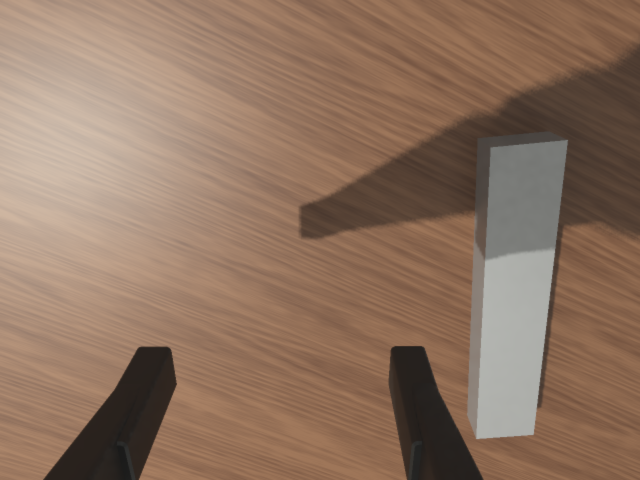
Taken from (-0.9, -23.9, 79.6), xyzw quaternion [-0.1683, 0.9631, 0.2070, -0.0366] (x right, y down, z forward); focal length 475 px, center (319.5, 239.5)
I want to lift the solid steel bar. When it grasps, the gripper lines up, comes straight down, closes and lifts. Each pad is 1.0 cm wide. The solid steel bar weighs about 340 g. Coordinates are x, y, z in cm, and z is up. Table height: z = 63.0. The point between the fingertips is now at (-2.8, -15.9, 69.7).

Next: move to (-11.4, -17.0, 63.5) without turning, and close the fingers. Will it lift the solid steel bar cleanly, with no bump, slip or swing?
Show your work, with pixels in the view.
Open fingertips: (438, 301) and (579, 301)
Their height above the table: 0.5 cm
Way in: clear.
The fingers overlap it by 0.9 cm from their tips.
Width at the pads: 2.5 cm
Once gripped, the pads press on it about 5° from head-on.
Weight: about 340 g
Center of mass: (508, 302), 0.1 cm horizontally from the middle of where it's gripped
The pads can hold that.
Answer: Yes.

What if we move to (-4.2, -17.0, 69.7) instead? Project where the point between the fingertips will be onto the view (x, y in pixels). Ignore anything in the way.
(347, 348)

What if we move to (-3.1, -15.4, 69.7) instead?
(287, 383)

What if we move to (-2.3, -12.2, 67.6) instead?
(240, 405)

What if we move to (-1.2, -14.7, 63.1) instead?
(247, 268)
